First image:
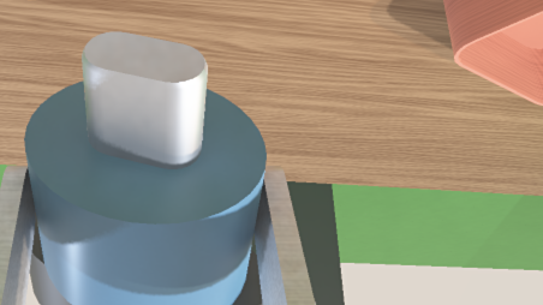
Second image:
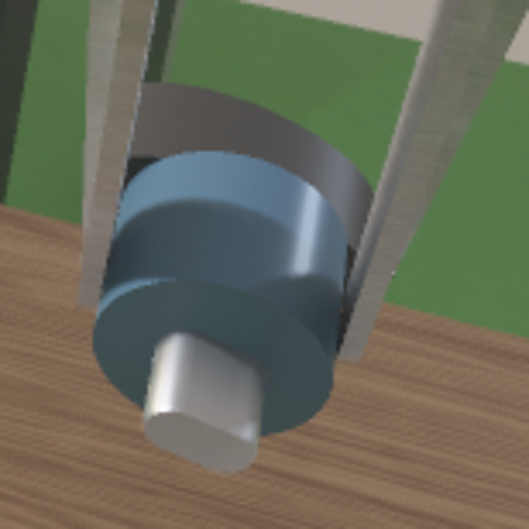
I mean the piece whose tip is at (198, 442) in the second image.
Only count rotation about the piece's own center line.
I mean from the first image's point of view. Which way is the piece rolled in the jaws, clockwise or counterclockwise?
clockwise
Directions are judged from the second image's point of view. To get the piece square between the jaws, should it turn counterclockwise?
yes
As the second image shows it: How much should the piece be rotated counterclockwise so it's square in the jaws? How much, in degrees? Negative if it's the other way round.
18.2
